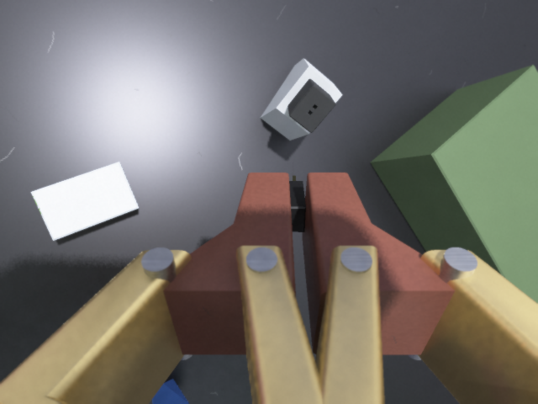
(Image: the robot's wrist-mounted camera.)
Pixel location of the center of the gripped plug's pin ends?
[293, 181]
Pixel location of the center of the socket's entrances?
[312, 110]
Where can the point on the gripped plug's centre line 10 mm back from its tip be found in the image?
[295, 201]
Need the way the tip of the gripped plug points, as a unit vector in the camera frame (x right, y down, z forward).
[0.02, -0.48, 0.88]
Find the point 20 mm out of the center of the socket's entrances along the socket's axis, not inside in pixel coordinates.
[319, 126]
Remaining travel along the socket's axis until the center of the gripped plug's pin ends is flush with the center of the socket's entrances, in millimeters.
Unclear from nearly end-on: roughly 35 to 50 mm. A look from the side would settle it.
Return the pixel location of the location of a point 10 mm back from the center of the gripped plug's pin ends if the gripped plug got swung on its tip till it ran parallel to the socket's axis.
[296, 199]
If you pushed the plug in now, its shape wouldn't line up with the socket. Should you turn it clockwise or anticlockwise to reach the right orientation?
Turn it clockwise.
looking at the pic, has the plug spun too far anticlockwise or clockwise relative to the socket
anticlockwise
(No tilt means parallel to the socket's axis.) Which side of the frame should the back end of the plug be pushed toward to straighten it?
Right
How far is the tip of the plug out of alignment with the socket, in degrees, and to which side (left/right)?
2 degrees, right
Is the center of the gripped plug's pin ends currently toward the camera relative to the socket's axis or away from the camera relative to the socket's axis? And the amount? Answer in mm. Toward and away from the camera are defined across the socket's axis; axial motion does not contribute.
4 mm away
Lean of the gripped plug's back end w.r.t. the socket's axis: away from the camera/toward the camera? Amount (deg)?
1° away
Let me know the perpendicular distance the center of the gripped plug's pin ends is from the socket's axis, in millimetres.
11
